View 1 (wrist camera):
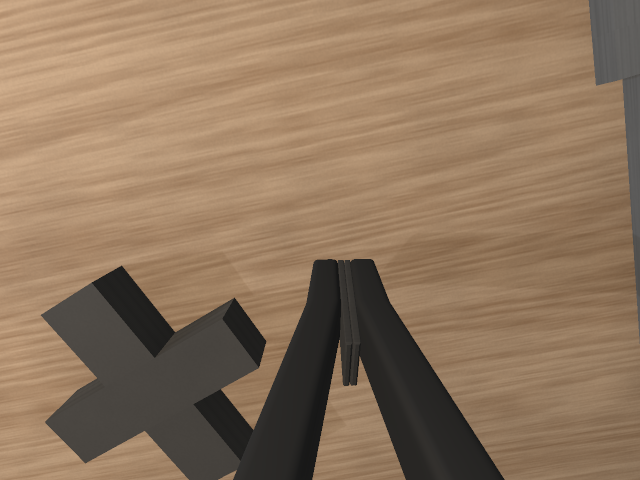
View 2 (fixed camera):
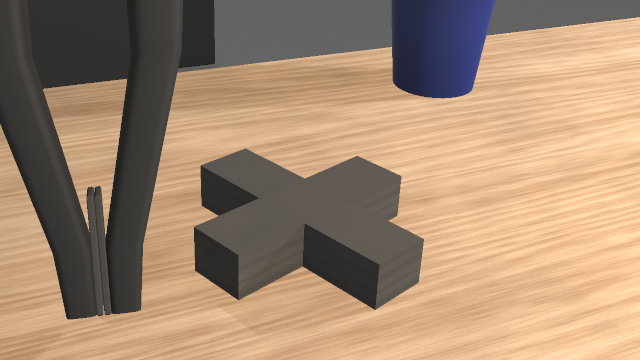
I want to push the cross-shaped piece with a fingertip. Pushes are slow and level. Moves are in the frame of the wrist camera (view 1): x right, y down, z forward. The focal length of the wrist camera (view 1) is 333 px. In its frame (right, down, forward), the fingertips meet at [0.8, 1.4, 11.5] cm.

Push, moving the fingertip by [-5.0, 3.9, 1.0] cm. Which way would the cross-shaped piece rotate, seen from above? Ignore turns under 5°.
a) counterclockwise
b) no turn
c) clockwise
c

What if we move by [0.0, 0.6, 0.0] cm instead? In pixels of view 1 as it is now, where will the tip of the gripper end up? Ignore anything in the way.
[343, 298]
